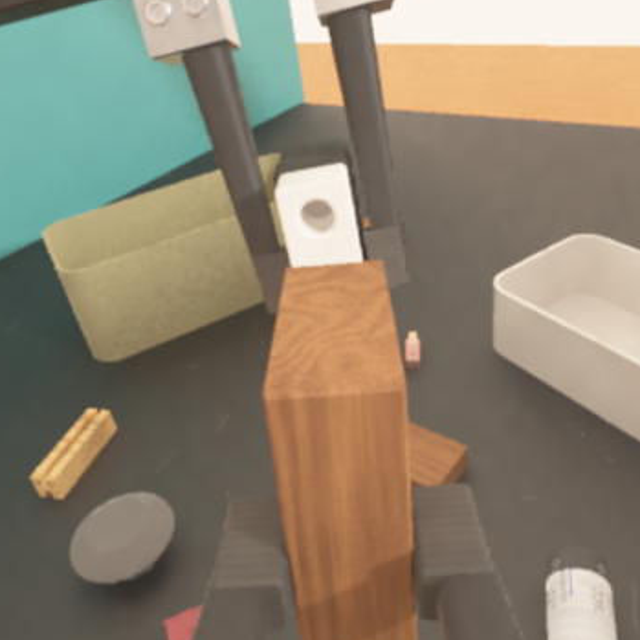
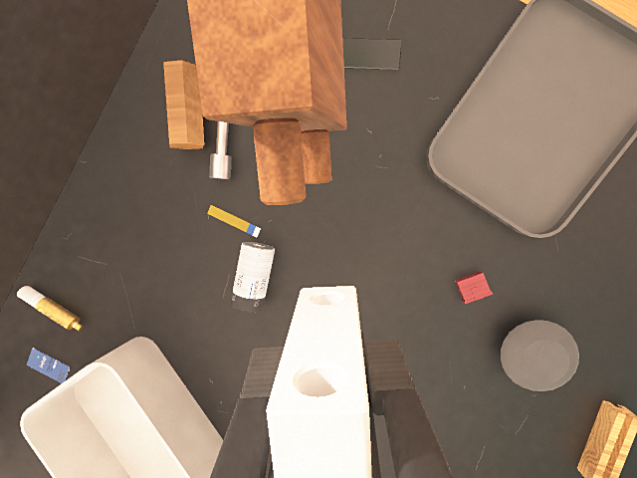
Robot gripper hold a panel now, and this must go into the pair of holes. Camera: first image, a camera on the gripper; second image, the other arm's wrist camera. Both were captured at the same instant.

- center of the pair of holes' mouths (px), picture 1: [330, 287]
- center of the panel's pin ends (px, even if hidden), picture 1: [345, 366]
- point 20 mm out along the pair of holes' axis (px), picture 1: [330, 327]
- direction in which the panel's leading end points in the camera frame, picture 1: [0.00, -0.41, 0.91]
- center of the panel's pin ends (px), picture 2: [304, 190]
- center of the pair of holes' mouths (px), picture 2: [324, 329]
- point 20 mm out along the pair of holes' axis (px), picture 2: [317, 238]
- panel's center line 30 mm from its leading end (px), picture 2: [291, 27]
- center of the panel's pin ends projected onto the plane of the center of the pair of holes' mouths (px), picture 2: [314, 321]
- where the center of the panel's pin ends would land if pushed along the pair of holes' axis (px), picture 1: [343, 300]

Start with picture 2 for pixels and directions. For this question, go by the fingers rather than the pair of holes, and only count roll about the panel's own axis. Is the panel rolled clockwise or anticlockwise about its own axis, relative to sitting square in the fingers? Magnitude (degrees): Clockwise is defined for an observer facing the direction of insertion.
0 degrees

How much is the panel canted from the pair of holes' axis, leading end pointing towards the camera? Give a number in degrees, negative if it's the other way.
0

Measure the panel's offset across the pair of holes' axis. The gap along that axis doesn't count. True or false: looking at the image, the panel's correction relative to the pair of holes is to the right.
True

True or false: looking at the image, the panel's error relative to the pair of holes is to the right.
False

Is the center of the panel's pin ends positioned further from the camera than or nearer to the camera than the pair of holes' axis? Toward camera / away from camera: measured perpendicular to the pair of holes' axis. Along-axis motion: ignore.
further
